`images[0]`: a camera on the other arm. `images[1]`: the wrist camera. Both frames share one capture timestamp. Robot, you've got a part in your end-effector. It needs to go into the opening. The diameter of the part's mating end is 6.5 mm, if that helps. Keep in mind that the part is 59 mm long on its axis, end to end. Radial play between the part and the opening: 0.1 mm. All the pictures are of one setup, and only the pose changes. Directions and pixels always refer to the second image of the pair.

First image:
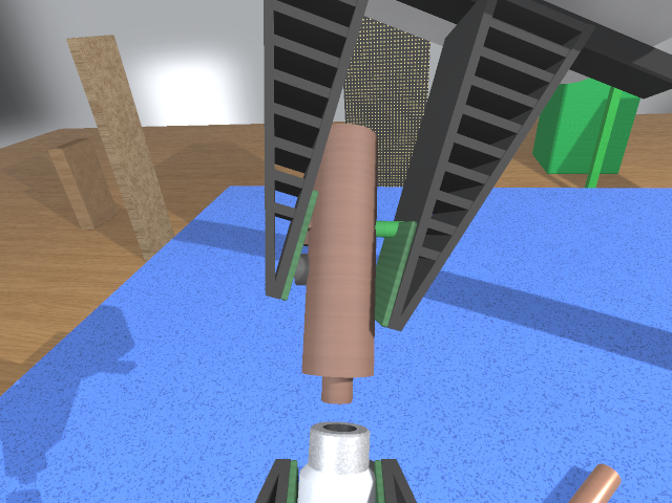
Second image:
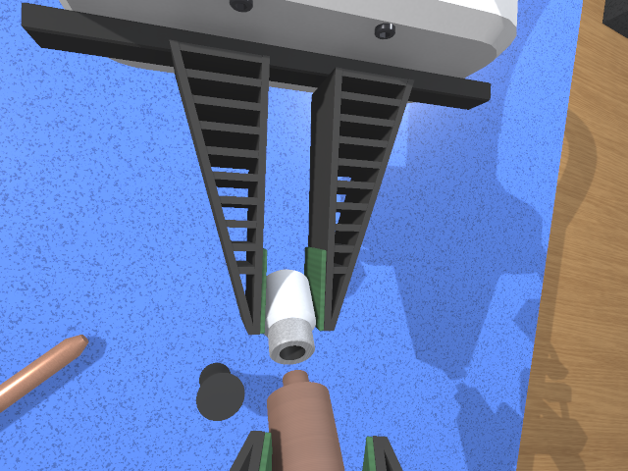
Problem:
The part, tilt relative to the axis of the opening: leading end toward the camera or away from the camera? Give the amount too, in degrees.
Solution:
0°

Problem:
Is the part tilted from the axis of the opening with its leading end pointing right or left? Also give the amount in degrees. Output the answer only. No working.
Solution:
left, 1°
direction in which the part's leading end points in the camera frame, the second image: [-0.17, -0.65, 0.74]

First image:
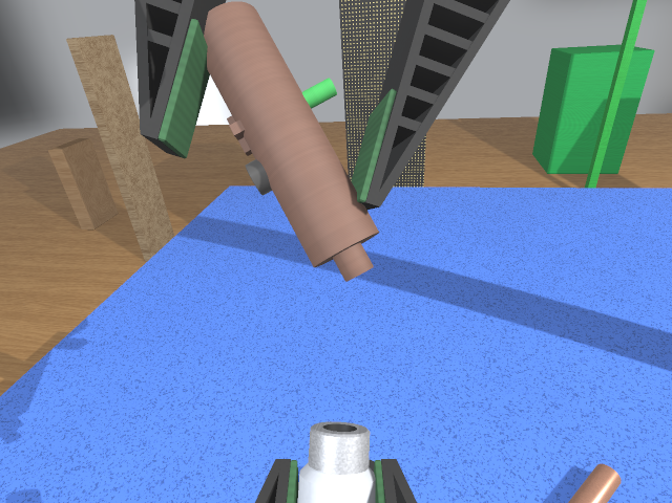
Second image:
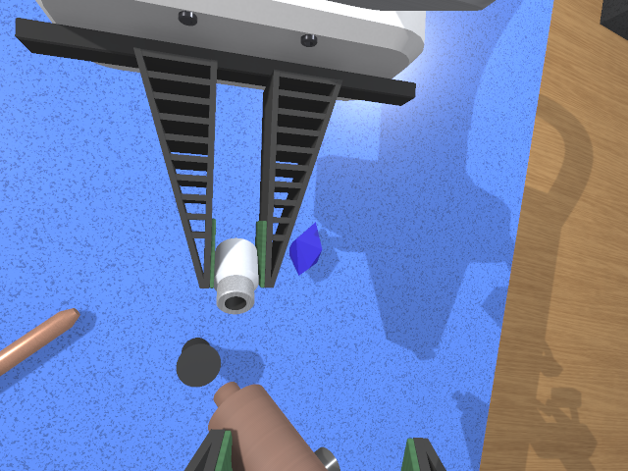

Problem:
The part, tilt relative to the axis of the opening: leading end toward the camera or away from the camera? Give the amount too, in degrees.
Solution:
away, 6°

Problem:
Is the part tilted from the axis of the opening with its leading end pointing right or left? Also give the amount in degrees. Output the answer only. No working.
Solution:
left, 32°
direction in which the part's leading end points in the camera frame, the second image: [-0.65, -0.51, 0.57]

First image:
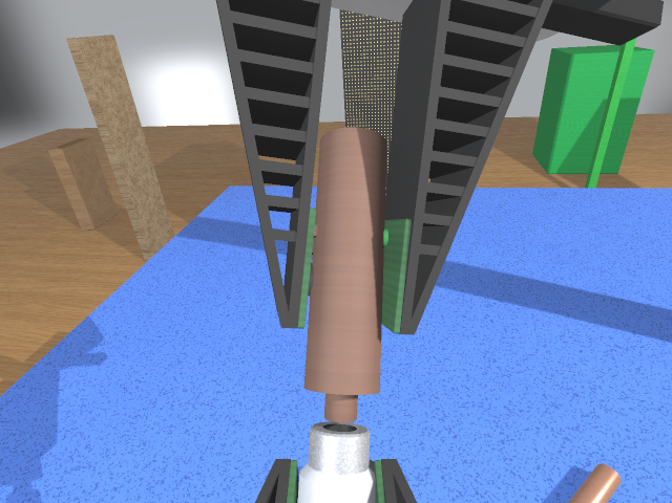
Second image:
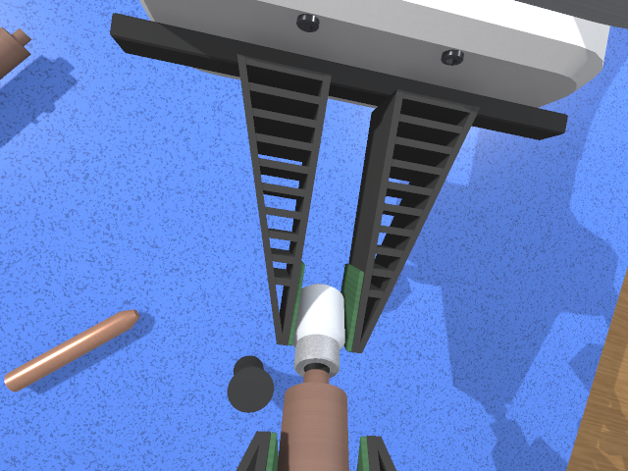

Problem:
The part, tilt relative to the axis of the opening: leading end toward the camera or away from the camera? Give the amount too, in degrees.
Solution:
0°

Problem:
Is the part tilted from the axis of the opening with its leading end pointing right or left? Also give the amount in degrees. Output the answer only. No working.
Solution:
0°
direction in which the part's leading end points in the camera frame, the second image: [0.04, -0.67, 0.74]

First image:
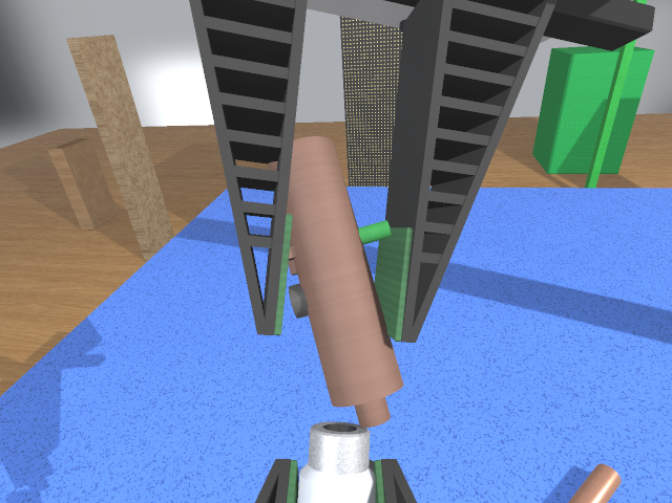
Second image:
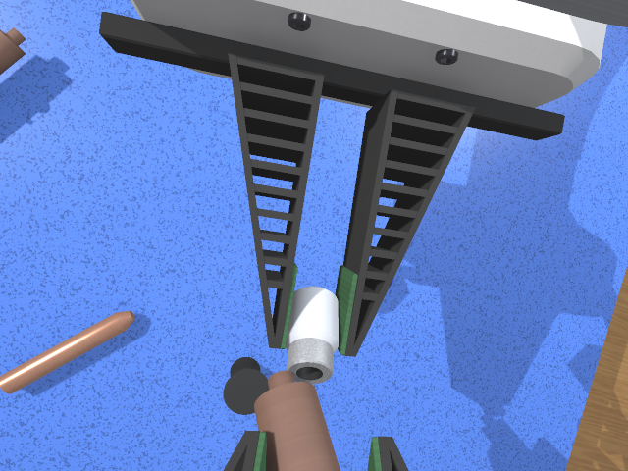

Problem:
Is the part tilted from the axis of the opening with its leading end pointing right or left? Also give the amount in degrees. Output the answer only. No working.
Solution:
left, 19°
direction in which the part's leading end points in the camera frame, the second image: [-0.28, -0.65, 0.71]

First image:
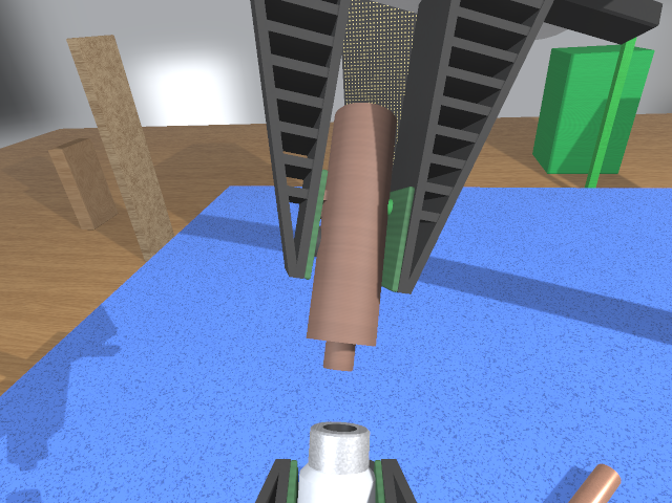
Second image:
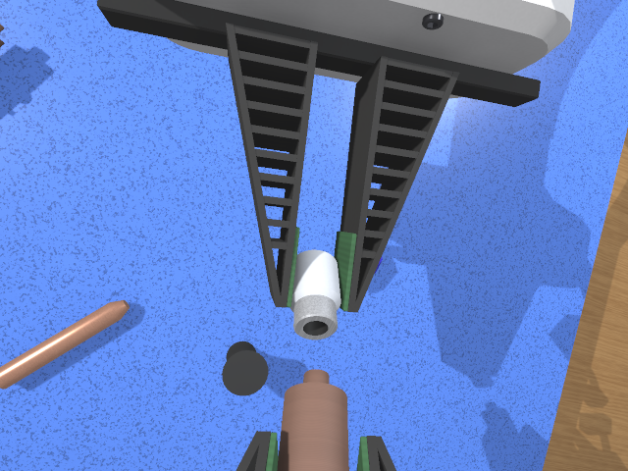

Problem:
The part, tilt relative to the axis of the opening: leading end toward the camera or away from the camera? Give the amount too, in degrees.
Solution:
0°

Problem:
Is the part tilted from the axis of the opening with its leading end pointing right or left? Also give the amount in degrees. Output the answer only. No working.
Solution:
right, 4°
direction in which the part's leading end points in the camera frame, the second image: [0.04, -0.67, 0.74]
